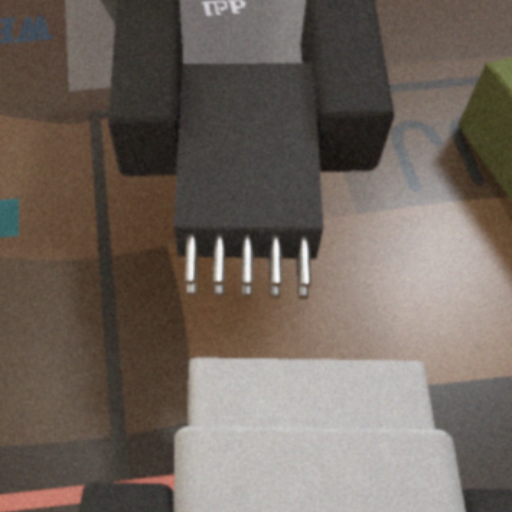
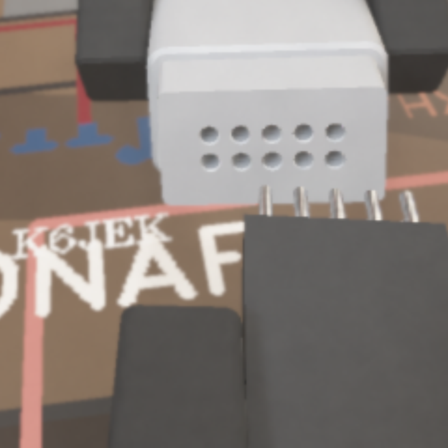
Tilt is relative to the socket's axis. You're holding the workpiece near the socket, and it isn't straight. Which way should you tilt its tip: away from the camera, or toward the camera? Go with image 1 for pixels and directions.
away

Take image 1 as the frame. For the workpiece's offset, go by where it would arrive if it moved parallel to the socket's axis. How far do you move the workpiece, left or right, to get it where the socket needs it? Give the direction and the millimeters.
5.4 mm right

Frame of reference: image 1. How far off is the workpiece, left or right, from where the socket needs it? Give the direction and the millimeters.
5.4 mm left

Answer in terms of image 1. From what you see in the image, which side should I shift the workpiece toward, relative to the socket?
The right

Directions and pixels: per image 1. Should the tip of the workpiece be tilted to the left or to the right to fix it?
The tip should be tilted to the right.

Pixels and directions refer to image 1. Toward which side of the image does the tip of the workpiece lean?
Left

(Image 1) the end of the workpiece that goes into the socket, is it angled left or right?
left
